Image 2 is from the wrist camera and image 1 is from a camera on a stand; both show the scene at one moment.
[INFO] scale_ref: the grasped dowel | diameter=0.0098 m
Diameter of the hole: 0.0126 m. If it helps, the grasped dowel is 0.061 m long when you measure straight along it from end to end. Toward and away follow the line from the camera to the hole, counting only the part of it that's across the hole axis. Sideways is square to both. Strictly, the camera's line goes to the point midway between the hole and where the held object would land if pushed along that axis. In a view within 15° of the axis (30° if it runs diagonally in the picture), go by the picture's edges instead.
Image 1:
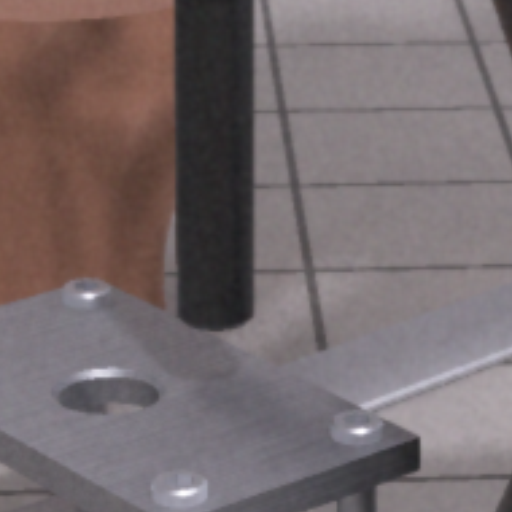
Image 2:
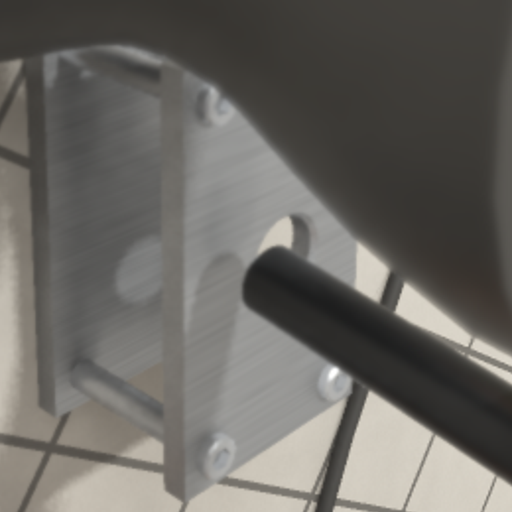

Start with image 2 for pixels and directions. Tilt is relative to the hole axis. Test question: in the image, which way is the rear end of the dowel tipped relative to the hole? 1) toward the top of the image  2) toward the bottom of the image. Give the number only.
2

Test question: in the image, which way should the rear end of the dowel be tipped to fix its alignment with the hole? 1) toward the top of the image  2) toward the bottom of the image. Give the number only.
1

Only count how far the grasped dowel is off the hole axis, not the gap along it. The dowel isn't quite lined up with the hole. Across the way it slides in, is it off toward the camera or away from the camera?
toward

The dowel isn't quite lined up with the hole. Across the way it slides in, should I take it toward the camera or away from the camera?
away

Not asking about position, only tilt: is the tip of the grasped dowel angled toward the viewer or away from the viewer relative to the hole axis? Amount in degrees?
Away, 0.8 degrees

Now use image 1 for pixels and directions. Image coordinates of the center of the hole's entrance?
(108, 390)

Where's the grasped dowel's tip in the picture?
(215, 321)

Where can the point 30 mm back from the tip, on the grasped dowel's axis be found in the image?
(214, 87)

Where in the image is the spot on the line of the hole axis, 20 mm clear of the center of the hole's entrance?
(103, 241)

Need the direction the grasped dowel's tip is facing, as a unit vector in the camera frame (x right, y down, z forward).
[-0.03, 0.95, 0.32]

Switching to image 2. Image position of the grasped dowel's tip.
(263, 275)

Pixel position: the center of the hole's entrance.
(286, 257)

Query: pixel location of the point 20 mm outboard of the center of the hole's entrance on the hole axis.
(390, 305)

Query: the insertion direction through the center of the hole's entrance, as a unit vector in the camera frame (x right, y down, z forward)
[-0.76, -0.21, 0.62]

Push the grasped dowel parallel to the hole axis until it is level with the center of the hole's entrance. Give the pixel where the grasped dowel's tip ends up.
(225, 256)

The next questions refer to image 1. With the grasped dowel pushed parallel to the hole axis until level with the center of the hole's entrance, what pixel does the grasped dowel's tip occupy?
(216, 377)
